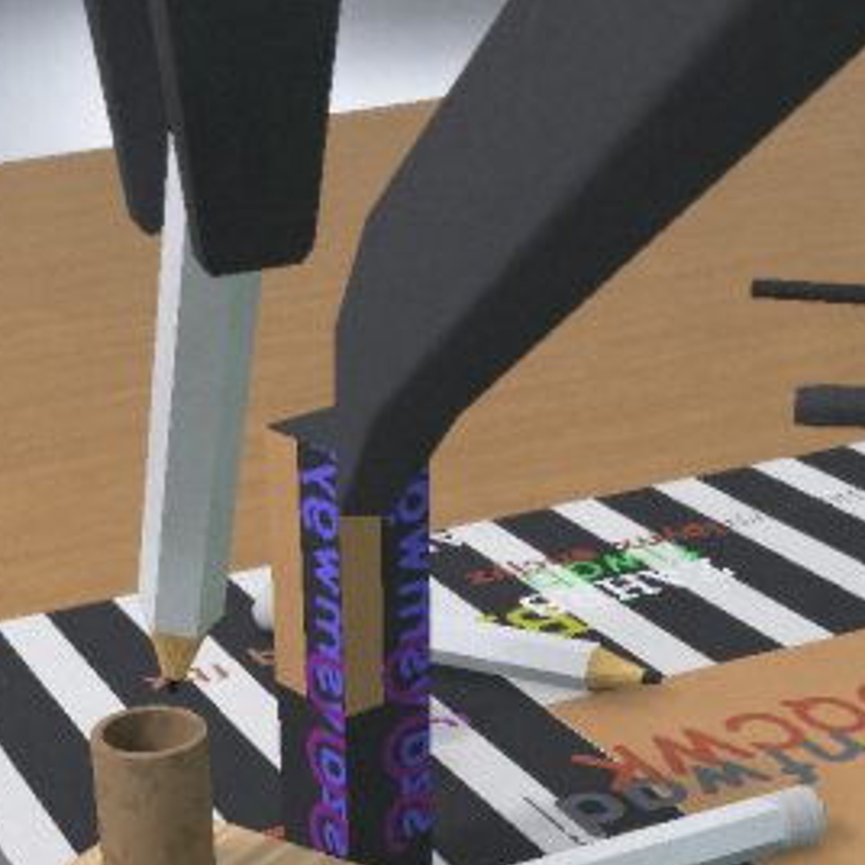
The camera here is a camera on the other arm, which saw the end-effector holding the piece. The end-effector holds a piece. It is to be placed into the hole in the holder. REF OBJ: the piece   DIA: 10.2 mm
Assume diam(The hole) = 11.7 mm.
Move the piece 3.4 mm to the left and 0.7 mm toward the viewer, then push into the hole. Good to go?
Not yet. Swing the piece's top 6° to the left and 21° away from the viewer, pivoting on its leading end. Then make that move, and push it straight in.
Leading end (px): (173, 690)
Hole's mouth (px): (148, 731)
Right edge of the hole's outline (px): (195, 727)
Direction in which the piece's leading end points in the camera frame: [-0.04, 0.66, 0.75]
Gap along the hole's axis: 4.9 mm
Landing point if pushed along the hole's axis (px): (175, 726)
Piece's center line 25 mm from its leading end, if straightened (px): (159, 498)
